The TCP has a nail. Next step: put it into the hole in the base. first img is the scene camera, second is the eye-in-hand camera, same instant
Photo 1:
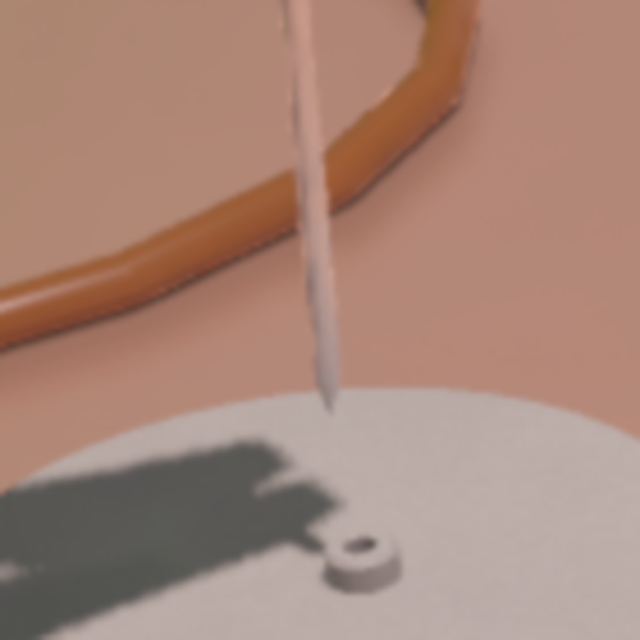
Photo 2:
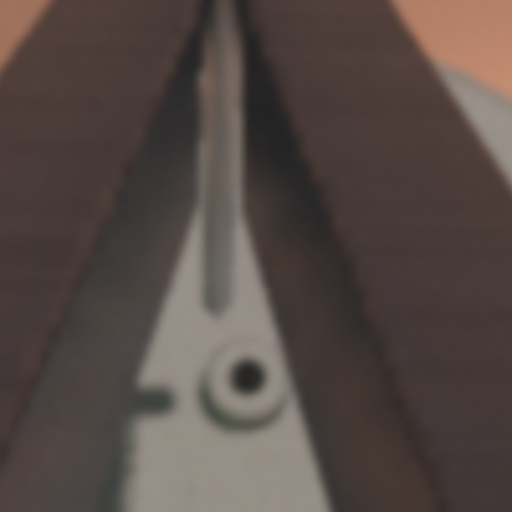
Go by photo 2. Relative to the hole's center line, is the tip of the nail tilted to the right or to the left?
Left

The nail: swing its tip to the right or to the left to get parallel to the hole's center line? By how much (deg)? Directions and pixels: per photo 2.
2 degrees right

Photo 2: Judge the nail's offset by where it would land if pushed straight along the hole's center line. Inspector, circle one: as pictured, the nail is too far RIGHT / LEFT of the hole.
Left

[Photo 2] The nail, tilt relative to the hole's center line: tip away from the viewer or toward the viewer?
Toward
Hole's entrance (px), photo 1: (359, 544)
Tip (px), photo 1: (331, 413)
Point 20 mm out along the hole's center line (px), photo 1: (318, 299)
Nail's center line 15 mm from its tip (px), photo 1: (314, 223)
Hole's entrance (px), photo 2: (247, 376)
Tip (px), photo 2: (216, 317)
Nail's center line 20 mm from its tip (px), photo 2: (219, 172)
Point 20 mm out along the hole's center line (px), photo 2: (242, 263)
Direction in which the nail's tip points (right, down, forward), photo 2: [0.01, 0.62, 0.78]
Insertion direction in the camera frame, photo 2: [0.04, 0.57, 0.82]
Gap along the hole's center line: 9.9 mm
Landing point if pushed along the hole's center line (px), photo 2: (219, 371)
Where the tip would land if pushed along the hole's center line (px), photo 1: (351, 533)
